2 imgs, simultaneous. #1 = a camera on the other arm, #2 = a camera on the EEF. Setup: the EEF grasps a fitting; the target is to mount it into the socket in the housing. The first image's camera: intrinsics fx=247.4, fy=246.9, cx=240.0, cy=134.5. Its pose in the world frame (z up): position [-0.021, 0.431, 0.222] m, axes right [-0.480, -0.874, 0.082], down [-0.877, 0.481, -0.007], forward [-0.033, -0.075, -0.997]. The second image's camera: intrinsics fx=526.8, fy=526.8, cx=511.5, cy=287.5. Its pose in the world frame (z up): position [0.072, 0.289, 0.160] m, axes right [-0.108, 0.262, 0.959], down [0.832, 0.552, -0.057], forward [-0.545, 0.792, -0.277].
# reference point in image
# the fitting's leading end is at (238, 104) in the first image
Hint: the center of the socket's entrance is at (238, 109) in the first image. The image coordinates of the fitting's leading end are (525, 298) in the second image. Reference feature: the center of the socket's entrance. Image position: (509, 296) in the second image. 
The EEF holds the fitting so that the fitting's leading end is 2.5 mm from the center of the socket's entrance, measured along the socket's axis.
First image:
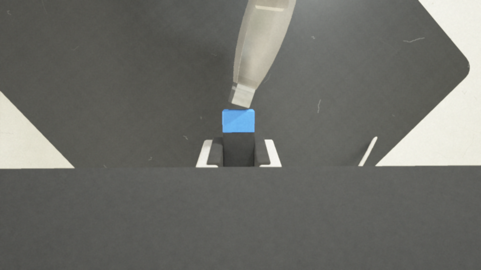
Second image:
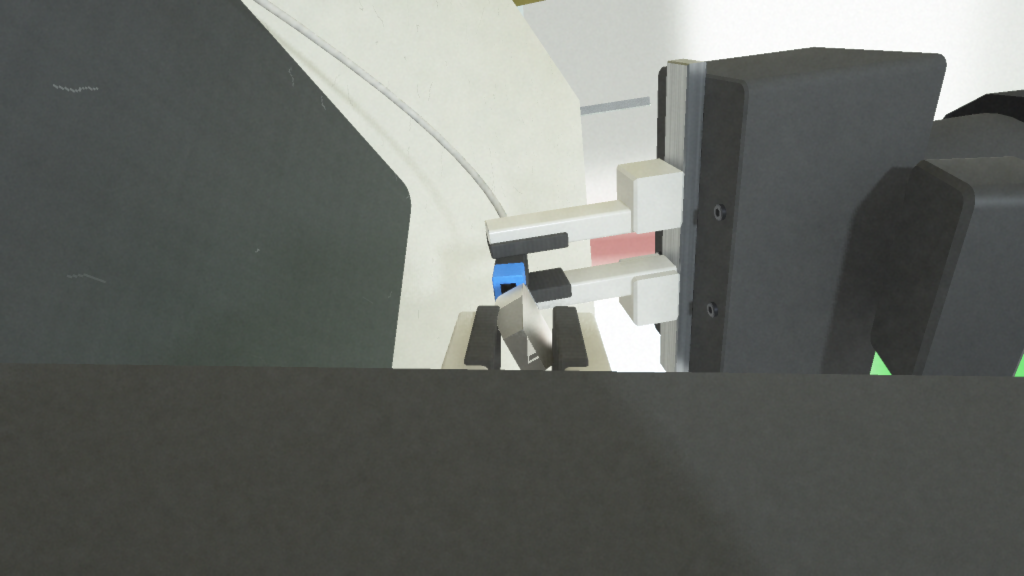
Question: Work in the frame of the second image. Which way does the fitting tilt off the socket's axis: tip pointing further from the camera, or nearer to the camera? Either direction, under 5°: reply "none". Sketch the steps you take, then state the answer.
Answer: If it were straight, the fitting would be seen about 29° from end-on
It's seen about 10° from end-on
Its tail end leans 29 - 10 = 19° nearer to the camera, so its tip points further from the camera
Answer: Further

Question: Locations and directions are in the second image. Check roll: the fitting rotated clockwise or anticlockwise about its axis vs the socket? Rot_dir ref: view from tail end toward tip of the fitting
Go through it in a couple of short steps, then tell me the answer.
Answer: Across its tip, its midline runs from (519, 302) to (531, 295)
Matched to the socket, that would run from (519, 299) to (532, 298)
So it's rolled about 24° anticlockwise
Answer: Anticlockwise

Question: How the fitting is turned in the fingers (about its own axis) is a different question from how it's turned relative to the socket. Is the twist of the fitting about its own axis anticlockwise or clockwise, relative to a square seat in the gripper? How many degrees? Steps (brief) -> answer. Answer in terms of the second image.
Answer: Across its tip, its midline runs from (519, 302) to (531, 295)
Square in the fingers, that would run from (519, 298) to (532, 298)
So it's rolled about 30° anticlockwise
Answer: Anticlockwise, 30°

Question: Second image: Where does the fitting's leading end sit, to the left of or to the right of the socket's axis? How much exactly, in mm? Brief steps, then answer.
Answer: Tip at (525, 298), socket at (509, 296)
Gap along the axis ≈ 2.5 mm
Pushed straight in, it lands at (526, 294)
Its miss has a component of 16.2 px to the right
Scale that way ≈ 3.25 px/mm
Offset = 16.2 / 3.25 = 5.0 mm
Answer: Right, 5.0 mm
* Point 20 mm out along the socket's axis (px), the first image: (238, 62)
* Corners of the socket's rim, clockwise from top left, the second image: (500, 284), (516, 282), (518, 308), (503, 309)
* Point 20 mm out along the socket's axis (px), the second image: (505, 330)
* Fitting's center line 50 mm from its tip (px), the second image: (525, 339)
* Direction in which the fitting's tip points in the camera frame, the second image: [0.03, -0.15, 0.99]
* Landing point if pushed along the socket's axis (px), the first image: (238, 110)

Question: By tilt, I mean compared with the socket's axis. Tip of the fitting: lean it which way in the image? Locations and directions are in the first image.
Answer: Right

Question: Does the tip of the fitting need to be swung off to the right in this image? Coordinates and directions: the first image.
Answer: Yes.
